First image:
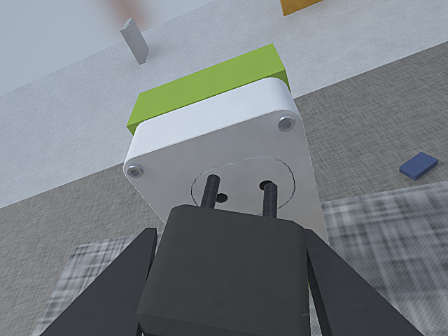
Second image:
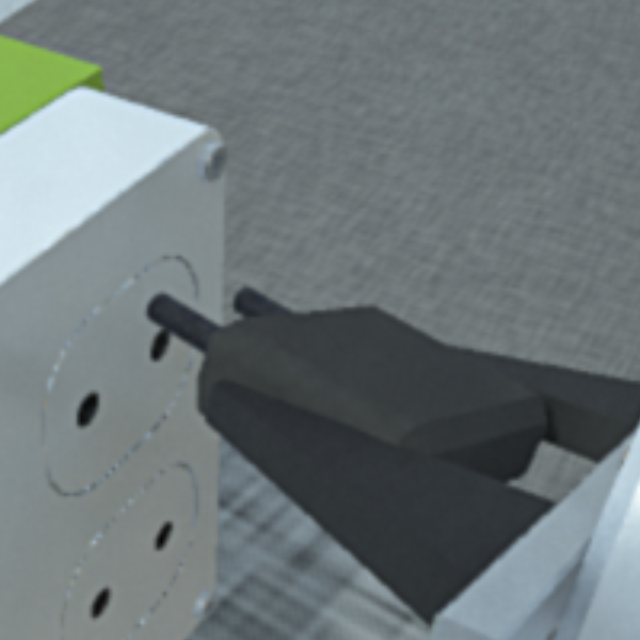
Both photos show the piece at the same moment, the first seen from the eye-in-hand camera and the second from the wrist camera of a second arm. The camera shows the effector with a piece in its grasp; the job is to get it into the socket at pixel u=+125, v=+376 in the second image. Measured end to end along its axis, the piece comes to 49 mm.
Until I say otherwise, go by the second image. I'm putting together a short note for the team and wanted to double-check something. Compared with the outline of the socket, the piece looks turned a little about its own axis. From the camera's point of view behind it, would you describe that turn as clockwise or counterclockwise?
Clockwise
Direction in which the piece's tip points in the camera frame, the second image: [-0.72, -0.48, 0.50]
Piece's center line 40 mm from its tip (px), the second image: (424,434)
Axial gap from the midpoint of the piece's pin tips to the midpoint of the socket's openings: 10.8 mm
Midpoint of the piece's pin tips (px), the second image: (199,301)
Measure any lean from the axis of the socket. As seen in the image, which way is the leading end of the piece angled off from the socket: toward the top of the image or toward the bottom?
top
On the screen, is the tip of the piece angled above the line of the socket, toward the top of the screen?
Yes
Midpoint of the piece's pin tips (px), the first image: (242,181)
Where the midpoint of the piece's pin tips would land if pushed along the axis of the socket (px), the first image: (239,161)
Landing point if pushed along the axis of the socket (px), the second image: (137,277)
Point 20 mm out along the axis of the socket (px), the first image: (248,233)
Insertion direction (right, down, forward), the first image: [-0.03, -0.66, 0.75]
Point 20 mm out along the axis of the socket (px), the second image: (237,423)
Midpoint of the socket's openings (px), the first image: (243,192)
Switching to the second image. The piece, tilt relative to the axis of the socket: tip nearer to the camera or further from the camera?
Further
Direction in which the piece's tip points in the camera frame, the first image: [0.15, -0.71, 0.69]
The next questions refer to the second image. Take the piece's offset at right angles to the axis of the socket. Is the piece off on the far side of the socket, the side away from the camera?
No
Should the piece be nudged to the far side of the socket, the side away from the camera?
Yes
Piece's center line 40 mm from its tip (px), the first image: (224,308)
